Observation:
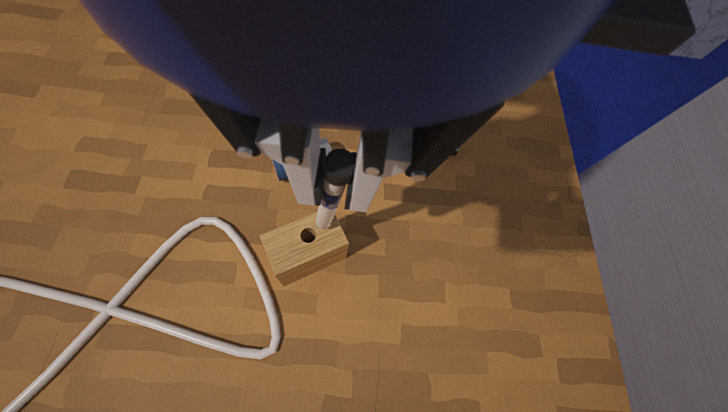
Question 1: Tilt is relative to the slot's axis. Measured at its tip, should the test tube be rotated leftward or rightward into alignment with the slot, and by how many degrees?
Rightward, 3.8°

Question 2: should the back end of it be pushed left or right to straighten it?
left

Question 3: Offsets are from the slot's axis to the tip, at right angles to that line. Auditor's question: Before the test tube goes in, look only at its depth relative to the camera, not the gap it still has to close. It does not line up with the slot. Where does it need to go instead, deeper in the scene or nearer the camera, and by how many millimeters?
Nearer the camera, 6.0 mm

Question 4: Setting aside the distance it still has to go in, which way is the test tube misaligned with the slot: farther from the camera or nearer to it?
Farther

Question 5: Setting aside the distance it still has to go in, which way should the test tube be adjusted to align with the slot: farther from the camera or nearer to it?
Nearer

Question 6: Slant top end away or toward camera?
away

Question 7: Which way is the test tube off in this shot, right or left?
It's off to the right.

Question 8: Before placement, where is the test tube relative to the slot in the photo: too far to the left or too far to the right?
It's too far to the right.

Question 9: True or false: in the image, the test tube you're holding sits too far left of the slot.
False
